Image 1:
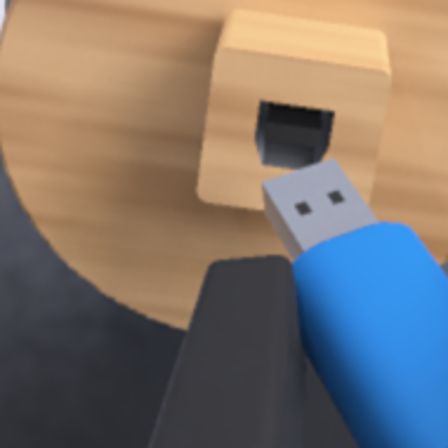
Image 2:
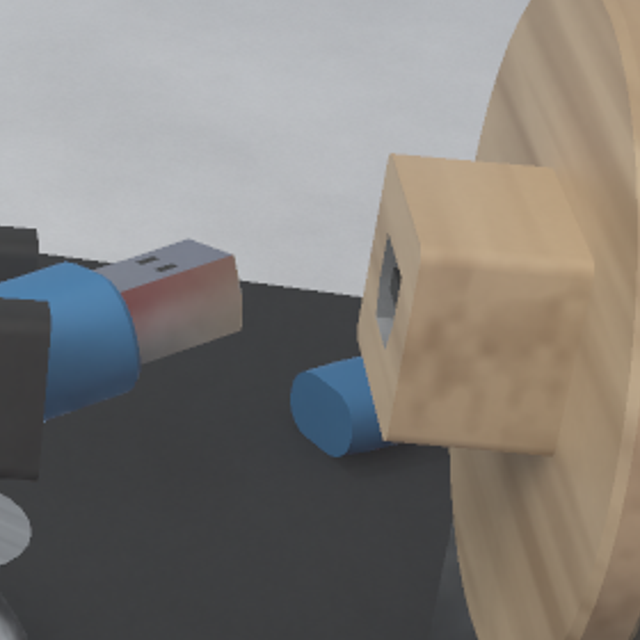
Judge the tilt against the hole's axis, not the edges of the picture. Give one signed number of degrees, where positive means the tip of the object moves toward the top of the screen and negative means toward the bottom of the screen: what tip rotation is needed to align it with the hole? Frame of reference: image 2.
-21
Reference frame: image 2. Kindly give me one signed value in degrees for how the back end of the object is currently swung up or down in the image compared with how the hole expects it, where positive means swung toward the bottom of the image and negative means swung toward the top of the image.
+21°
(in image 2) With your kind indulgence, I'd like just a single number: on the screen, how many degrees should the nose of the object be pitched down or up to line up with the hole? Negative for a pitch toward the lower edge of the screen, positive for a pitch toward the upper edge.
-21°
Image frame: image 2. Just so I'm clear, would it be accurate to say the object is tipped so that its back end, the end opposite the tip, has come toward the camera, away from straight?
Yes
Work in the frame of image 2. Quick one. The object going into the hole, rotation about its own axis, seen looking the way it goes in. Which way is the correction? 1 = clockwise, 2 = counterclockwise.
1
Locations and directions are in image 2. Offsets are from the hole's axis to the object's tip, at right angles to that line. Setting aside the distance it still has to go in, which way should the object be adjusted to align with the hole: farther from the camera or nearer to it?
Farther
